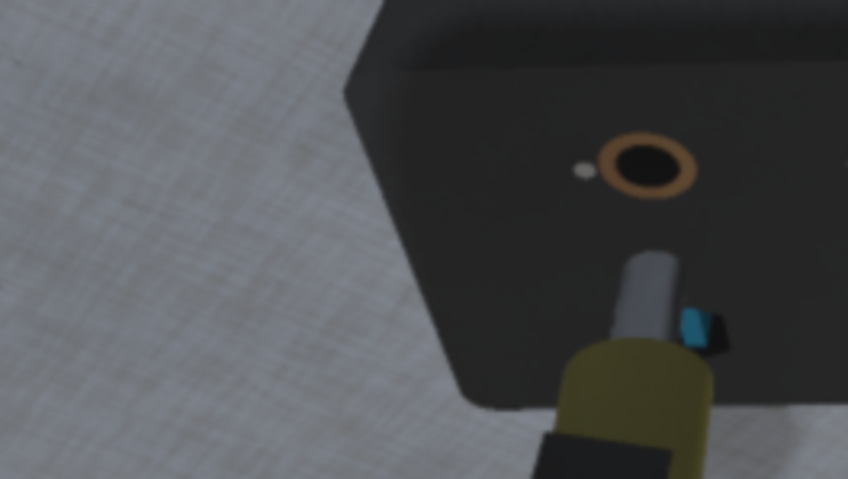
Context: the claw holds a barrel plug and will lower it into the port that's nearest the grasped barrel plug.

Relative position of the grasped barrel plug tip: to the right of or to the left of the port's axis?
Right
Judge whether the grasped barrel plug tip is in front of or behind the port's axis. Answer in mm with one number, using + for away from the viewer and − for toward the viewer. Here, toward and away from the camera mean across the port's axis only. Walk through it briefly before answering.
Leading end at (656, 264), port at (647, 166)
Gap along the axis ≈ 16.0 mm
Pushed straight in, it lands at (689, 119)
Its miss has a component of 53.7 px toward the viewer
Scale that way ≈ 7.09 px/mm
Offset = 53.7 / 7.09 = 7.6 mm
So: -7.6
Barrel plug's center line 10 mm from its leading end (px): (640, 370)
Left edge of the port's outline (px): (614, 160)
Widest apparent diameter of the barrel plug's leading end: 46 px
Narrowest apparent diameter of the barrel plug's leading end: 28 px
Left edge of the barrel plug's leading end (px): (634, 261)
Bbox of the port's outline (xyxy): [614, 144, 680, 187]
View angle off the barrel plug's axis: 54°
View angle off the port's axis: 51°
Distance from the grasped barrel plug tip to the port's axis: 8.1 mm
